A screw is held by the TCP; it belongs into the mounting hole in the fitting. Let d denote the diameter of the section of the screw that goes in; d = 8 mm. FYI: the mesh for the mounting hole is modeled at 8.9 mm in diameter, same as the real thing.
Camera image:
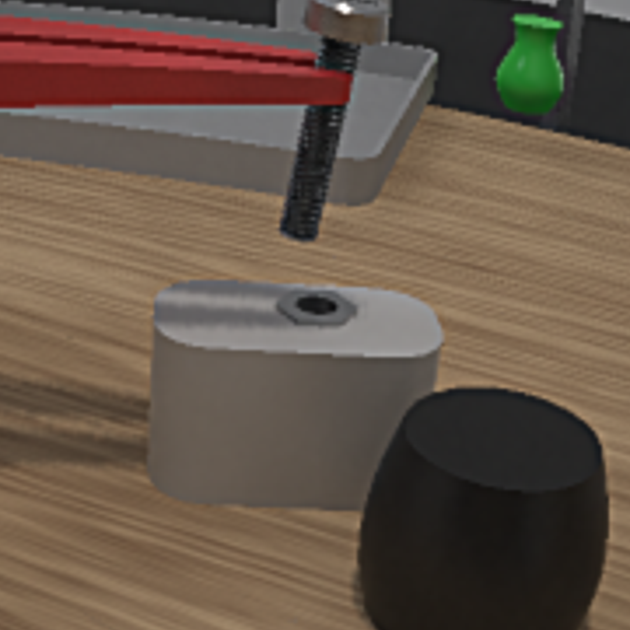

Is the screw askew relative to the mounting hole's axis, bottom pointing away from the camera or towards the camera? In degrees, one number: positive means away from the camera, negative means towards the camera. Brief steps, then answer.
If it were straight, the screw would be seen about 68° from end-on
It's seen about 67° from end-on
Its upper end leans 68 - 67 = 1° towards the camera, so its bottom points away from the camera
So: +1
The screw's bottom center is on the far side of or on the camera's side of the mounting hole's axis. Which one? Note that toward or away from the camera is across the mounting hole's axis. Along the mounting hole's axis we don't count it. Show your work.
Bottom at (297, 234), mounting hole at (316, 305)
Gap along the axis ≈ 17.7 mm
Pushed straight in, it lands at (290, 316)
Its miss has a component of 13.7 px towards the camera
Scale that way ≈ 2.07 px/mm
Offset = 13.7 / 2.07 = 6.6 mm
So: camera's side
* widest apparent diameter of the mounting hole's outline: 44 px
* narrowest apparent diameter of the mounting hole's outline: 18 px
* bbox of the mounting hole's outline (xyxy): [294, 296, 338, 314]
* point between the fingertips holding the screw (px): (349, 80)
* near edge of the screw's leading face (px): (296, 242)
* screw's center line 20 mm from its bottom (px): (318, 139)
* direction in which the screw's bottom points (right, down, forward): [-0.14, 0.82, 0.56]
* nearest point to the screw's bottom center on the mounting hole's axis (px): (324, 224)
